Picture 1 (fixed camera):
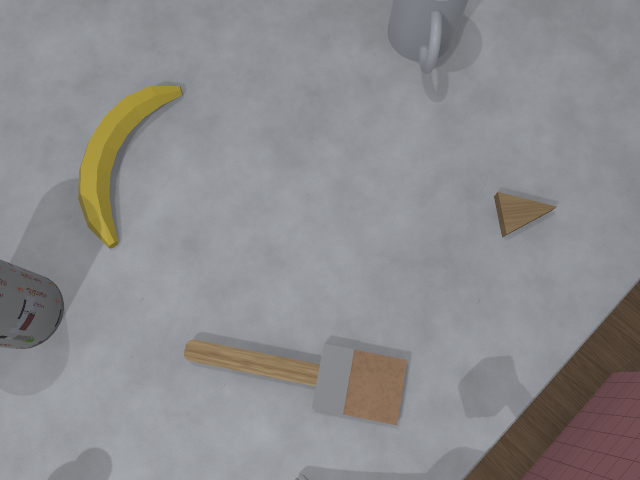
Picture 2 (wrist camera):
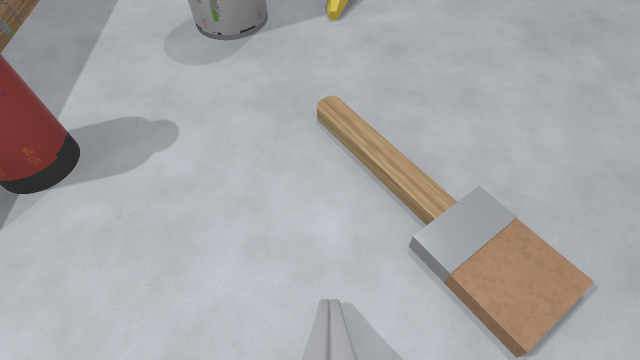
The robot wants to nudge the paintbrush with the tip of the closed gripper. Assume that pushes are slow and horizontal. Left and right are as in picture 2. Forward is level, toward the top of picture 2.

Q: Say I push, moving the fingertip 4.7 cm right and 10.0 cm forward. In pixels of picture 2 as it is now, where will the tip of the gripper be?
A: (399, 147)

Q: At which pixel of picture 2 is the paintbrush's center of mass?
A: (444, 215)

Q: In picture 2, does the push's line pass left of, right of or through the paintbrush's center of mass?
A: Left of it

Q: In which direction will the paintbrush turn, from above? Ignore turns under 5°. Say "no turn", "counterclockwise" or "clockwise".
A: clockwise
